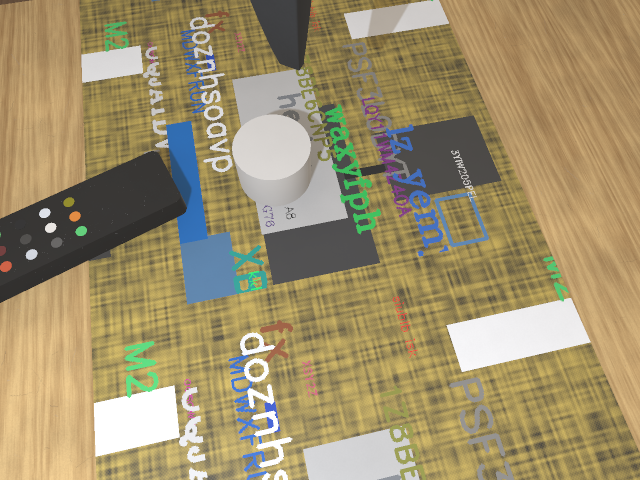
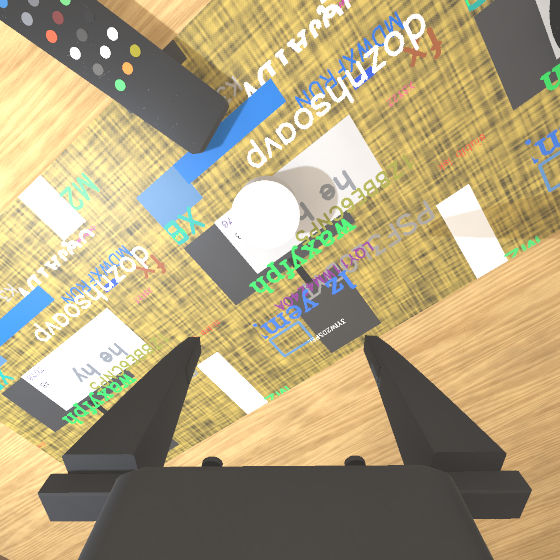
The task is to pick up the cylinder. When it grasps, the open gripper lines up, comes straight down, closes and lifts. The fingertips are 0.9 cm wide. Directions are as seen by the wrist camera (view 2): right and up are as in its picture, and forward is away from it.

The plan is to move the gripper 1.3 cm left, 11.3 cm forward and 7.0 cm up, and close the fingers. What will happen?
It's held firmly, and lifts cleanly.
